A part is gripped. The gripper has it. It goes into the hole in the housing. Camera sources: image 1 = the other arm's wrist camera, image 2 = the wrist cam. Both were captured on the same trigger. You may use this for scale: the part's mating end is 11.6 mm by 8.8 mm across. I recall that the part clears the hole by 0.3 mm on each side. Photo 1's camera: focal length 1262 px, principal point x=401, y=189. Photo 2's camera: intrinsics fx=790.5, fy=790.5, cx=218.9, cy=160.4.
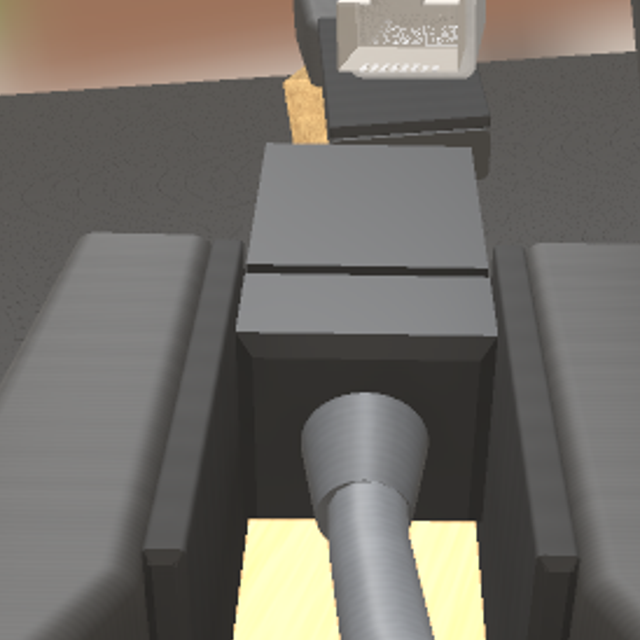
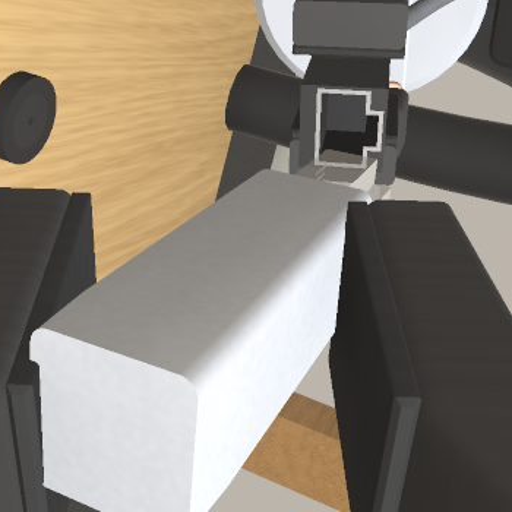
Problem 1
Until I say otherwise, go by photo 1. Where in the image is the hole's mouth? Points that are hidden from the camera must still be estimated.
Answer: x=367, y=229
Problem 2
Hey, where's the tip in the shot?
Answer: x=397, y=38
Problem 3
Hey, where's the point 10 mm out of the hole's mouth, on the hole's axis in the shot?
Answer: x=367, y=165
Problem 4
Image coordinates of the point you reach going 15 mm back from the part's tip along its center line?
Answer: x=411, y=16
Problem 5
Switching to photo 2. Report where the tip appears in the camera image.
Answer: x=347, y=195
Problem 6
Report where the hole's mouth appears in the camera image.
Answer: x=342, y=129
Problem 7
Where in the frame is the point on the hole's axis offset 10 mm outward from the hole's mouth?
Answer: x=337, y=152
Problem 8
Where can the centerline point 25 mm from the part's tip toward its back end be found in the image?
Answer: x=276, y=266
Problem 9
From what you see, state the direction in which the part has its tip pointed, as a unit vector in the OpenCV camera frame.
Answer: [0.43, -0.25, 0.87]
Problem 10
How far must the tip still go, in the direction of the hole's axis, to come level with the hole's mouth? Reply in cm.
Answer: 3.05 cm
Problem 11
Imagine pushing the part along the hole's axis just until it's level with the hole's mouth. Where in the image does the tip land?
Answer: x=359, y=115
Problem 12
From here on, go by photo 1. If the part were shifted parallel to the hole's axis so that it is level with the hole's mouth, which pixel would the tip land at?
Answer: x=403, y=198
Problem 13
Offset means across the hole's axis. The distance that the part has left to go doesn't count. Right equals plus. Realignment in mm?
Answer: -2.7 mm
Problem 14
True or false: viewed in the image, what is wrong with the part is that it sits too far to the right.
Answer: True
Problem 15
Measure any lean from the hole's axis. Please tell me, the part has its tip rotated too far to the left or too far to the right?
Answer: Too far to the left.
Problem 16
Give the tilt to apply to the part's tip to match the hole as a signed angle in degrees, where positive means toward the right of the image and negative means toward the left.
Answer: +6°
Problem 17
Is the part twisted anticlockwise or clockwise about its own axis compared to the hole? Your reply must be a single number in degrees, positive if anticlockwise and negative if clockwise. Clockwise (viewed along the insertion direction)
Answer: -3
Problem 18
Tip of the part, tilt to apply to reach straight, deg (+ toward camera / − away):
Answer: -14°
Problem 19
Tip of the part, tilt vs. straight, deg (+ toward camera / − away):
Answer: 14°
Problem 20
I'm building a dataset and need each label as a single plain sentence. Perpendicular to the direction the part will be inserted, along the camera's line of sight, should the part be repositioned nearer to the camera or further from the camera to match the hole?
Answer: It should be repositioned further from the camera.
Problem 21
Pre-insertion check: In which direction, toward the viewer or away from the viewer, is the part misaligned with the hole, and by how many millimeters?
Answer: Toward the viewer, 2.6 mm
